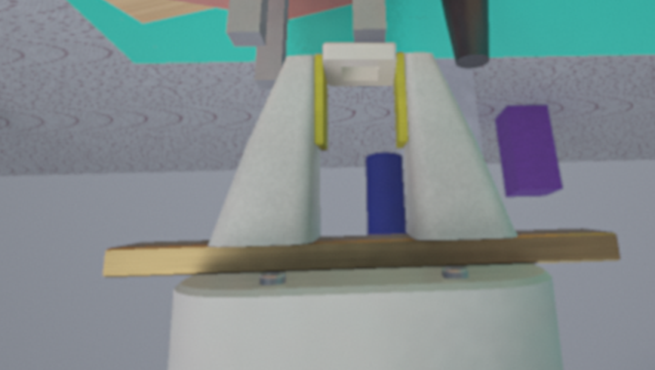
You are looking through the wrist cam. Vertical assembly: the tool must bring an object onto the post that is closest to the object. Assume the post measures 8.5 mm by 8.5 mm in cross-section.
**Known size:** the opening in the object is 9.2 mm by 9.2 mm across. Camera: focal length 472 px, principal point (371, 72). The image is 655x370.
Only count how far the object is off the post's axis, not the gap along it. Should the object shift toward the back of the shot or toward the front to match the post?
Toward the back

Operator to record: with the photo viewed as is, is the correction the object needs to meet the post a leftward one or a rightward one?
Rightward

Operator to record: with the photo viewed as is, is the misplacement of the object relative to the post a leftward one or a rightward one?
Leftward
